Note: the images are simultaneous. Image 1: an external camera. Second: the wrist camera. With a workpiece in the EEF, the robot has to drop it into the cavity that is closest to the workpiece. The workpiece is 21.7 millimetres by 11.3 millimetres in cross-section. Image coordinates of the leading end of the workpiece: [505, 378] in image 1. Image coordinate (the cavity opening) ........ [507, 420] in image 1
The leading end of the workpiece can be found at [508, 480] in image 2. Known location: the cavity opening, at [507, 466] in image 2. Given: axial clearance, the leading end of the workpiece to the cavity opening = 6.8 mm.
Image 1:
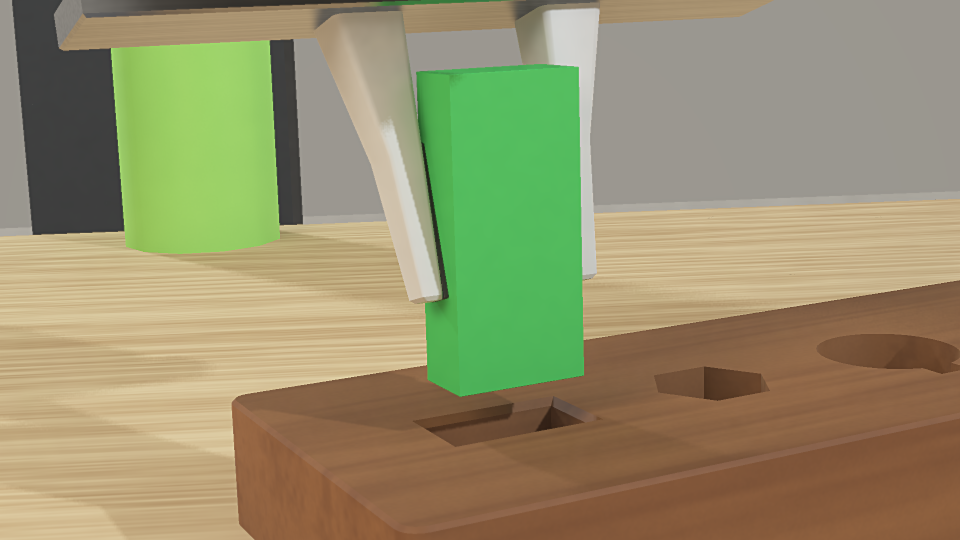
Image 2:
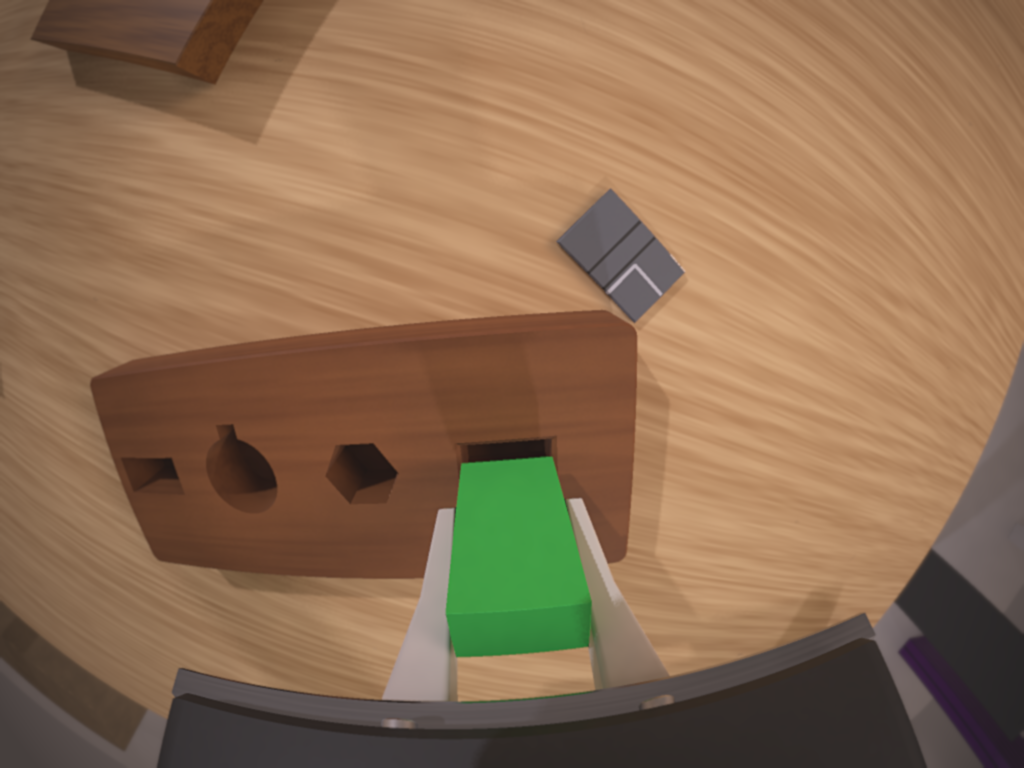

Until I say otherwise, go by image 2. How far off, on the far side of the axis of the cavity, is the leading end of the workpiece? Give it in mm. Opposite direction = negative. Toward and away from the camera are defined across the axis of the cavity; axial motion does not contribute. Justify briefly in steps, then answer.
Image 2: tip at [508, 480], cavity at [507, 466]
Image 1: tip at [505, 378], cavity at [507, 420]
Let g be the gap along the axis, d the offset away from image 2's camera, and s the offset to the right in image 2
s ≈ -0.1 mm
In image 2 it looks 3.4 mm out along the axis: 0.48 g + 0.88 d = 3.4
In image 1 it looks 6.5 mm out along the axis: 0.96 g + 0.26 d - 0.14 s = 6.5
Solving: g = 6.7 mm, d = 0.2 mm
Answer: 0.2
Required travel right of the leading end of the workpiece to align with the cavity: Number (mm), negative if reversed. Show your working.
Tip at [508, 480], cavity at [507, 466]
Gap along the axis ≈ 6.8 mm
Pushed straight in, it lands at [507, 467]
Its miss has a component of 0.4 px left
Scale that way ≈ 3.89 px/mm
Offset = 0.4 / 3.89 = 0.1 mm
Answer: 0.1
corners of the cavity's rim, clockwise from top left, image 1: [422, 421], [550, 398], [592, 418], [459, 443]
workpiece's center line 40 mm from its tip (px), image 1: [498, 122]
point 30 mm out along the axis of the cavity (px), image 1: [502, 232]
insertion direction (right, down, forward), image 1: [0.03, 0.98, 0.20]
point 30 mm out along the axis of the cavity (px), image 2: [513, 537]
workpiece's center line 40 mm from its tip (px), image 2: [517, 598]
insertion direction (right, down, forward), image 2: [-0.05, -0.30, 0.95]
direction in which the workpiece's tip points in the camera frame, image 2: [-0.05, -0.31, 0.95]
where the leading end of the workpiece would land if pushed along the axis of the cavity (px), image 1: [506, 419]
